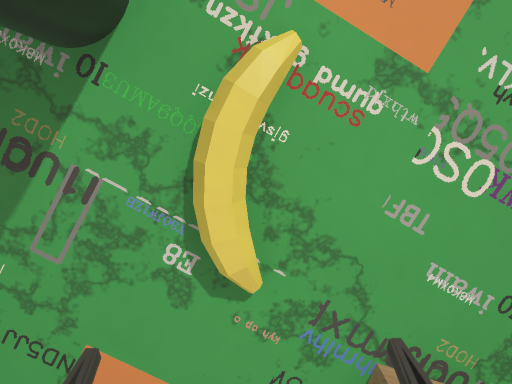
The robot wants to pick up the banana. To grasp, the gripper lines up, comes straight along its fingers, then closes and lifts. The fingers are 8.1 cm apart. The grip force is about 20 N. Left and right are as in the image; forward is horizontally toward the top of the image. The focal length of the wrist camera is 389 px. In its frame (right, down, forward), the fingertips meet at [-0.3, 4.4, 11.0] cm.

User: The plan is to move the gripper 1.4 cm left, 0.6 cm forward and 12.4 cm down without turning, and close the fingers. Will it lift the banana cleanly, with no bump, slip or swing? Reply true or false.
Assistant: true

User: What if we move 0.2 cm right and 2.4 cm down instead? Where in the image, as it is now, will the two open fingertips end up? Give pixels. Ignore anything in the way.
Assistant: [131, 310] and [367, 303]

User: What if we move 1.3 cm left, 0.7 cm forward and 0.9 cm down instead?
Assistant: [64, 313] and [335, 305]
